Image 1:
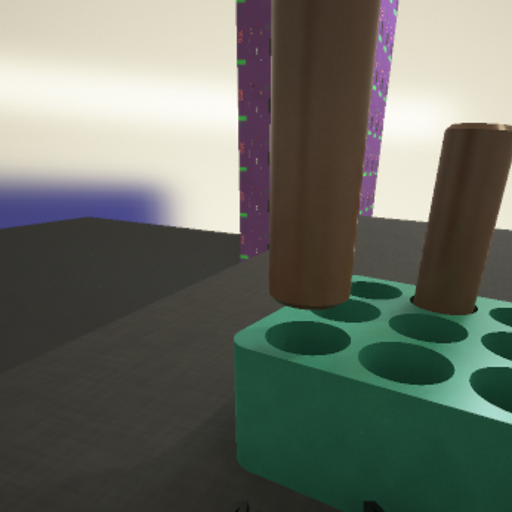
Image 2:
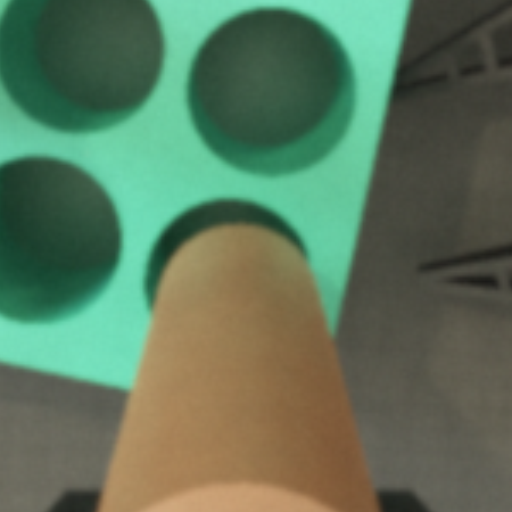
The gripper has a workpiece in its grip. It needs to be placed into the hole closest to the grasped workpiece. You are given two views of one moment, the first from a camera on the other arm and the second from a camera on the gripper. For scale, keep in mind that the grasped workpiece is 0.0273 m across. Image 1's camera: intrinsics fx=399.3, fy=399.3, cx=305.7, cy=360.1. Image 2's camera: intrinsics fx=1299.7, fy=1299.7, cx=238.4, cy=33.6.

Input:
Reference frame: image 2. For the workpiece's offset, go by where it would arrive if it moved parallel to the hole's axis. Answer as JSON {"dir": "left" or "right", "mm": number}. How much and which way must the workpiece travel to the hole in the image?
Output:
{"dir": "left", "mm": 1.8}

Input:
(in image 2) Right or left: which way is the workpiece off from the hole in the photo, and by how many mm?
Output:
Right, 1.8 mm

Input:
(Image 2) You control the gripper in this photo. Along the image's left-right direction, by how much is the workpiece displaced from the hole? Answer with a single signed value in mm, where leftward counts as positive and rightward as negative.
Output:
-1.8 mm
